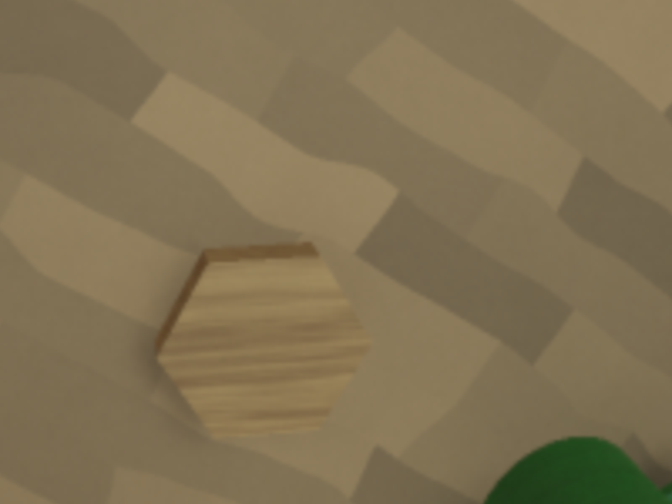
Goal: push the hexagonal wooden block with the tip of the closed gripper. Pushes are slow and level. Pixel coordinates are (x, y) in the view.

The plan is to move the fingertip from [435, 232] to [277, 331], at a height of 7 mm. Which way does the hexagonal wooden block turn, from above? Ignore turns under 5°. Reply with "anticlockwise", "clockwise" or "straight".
straight
